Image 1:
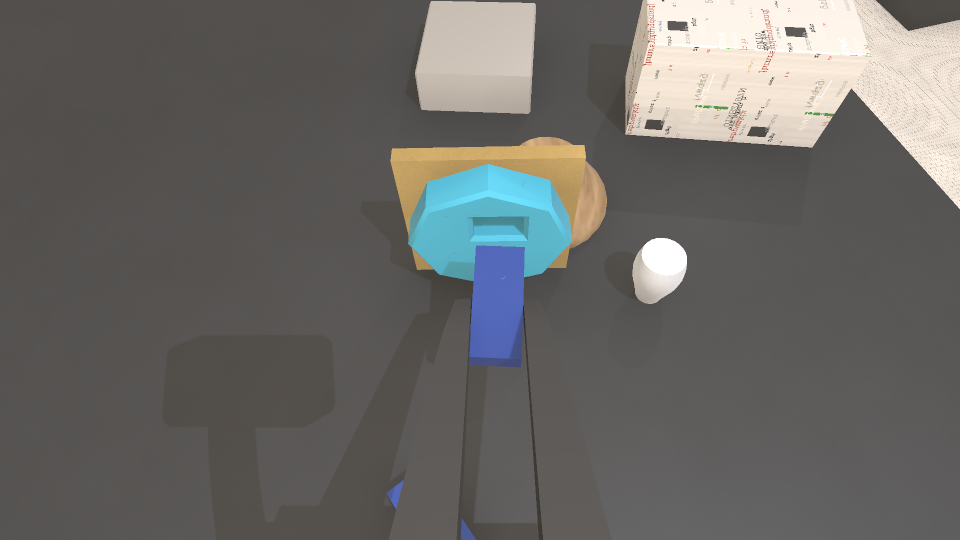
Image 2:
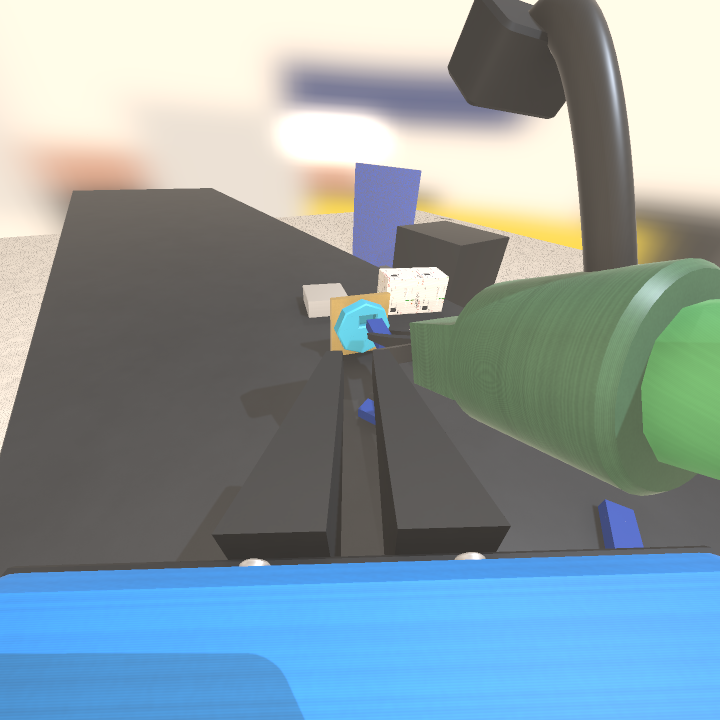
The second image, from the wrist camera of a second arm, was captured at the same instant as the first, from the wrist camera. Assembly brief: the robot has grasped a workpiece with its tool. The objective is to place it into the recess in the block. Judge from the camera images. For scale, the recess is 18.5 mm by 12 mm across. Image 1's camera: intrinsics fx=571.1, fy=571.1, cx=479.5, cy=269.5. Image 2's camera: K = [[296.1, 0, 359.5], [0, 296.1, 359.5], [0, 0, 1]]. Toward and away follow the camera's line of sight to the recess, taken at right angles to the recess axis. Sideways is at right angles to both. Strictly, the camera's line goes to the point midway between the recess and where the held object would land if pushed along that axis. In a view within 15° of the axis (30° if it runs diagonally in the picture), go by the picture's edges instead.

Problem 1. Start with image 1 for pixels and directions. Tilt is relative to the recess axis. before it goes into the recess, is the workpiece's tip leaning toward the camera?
yes
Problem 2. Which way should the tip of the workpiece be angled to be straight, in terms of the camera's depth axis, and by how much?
Away from the camera, 7.1°
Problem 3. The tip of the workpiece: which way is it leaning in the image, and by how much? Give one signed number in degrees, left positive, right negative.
-3.1°
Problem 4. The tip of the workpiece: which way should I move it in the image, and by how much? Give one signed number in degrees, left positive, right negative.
3.1°
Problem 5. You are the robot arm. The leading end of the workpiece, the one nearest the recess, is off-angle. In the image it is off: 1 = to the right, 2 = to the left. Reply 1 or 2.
1
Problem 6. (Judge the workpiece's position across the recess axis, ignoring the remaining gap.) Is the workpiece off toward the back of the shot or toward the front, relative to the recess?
Toward the front
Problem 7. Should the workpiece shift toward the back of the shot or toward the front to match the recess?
Toward the back
